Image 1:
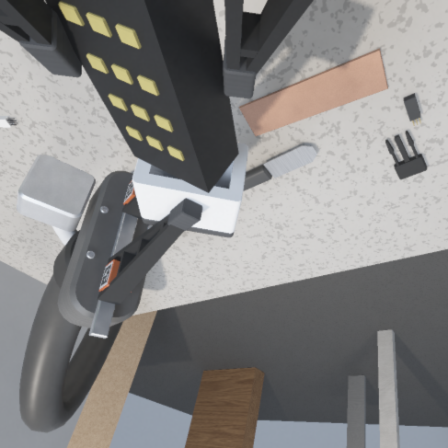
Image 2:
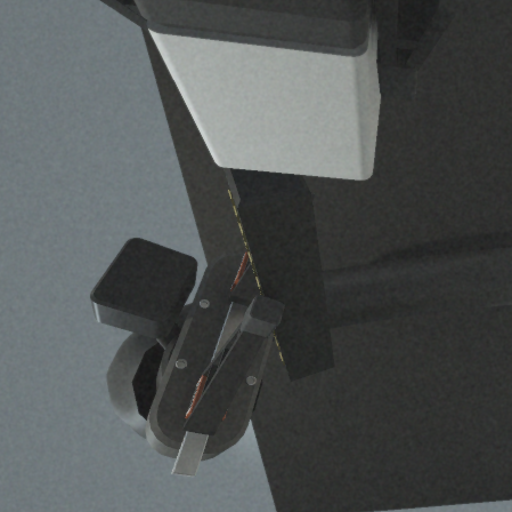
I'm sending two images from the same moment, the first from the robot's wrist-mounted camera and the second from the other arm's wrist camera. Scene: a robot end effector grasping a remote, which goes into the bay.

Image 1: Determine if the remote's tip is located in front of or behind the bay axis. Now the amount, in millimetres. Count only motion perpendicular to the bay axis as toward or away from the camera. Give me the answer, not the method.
In front, 17.4 mm
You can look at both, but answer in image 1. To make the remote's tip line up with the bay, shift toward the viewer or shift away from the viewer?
Away
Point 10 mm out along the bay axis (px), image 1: (194, 146)
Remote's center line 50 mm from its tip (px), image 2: (287, 278)
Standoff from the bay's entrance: 24.4 mm
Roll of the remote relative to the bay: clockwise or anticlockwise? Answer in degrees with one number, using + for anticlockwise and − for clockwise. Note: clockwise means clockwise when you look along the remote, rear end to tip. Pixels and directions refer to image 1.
-26
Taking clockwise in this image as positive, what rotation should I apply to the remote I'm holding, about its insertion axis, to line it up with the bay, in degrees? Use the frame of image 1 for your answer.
-26°
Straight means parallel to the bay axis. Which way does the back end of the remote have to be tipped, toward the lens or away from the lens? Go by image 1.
Toward the lens
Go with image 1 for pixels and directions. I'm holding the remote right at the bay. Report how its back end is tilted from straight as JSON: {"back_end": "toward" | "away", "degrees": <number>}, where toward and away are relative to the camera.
{"back_end": "away", "degrees": 2}
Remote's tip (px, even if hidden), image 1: (187, 157)
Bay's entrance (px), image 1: (193, 162)
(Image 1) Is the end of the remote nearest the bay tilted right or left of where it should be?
right
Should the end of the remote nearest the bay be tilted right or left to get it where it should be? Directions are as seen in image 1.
left
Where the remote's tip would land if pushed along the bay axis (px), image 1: (187, 194)
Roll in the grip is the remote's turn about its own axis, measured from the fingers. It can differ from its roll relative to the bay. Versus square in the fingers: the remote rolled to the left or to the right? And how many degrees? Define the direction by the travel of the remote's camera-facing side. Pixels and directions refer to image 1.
Left, 29°
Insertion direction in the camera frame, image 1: [-0.20, 0.35, 0.92]
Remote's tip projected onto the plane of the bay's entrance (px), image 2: (232, 87)
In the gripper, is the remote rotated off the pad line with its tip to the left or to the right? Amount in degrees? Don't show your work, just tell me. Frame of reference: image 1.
Right, 10°
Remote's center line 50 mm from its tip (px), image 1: (133, 13)
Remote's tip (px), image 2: (260, 161)
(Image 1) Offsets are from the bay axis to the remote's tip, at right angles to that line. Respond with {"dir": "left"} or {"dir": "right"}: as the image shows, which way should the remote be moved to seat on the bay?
{"dir": "right"}
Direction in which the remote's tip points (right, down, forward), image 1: [0.05, 0.37, 0.93]
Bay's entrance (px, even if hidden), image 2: (309, 96)
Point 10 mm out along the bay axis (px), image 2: (315, 129)
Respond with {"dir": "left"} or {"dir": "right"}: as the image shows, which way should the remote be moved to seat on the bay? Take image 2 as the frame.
{"dir": "right"}
